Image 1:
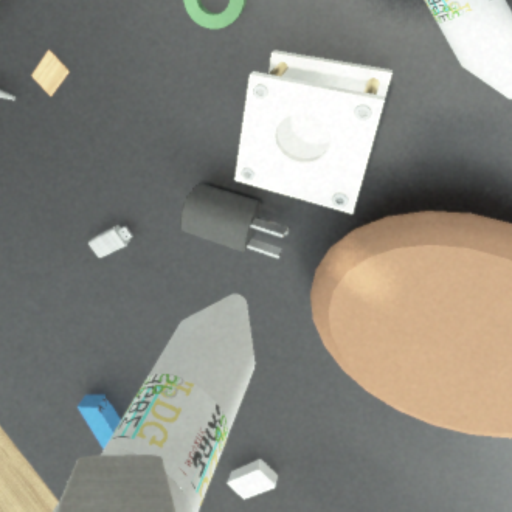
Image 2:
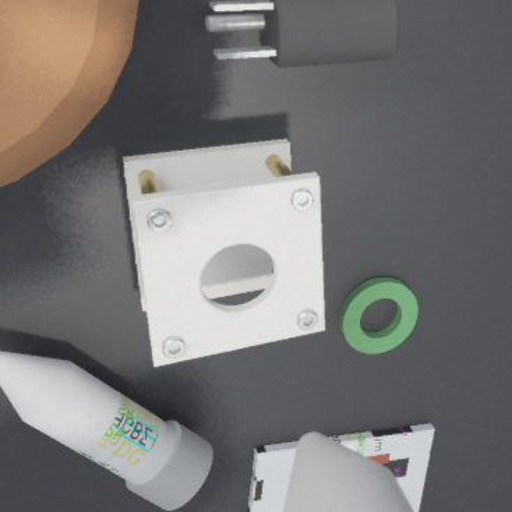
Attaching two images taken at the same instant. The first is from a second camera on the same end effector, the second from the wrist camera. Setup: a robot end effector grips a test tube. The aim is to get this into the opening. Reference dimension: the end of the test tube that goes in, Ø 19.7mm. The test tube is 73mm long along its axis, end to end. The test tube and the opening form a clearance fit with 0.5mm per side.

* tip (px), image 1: (237, 301)
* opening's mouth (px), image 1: (301, 139)
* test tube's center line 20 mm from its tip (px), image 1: (210, 356)
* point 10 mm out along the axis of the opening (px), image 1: (295, 149)
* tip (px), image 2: (310, 443)
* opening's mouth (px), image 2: (240, 279)
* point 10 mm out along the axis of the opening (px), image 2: (247, 296)
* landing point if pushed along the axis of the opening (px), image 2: (223, 249)
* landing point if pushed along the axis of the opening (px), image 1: (306, 163)

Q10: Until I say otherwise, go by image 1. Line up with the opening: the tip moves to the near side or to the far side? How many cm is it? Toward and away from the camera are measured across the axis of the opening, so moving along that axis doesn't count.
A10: 0.87 cm to the near side

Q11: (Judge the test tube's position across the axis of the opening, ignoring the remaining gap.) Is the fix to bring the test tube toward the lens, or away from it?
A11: Toward the lens, 8.7 mm.

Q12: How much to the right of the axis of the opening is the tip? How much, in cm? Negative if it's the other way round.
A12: +0.60

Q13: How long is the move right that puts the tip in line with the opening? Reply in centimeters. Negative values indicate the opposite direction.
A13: -0.60
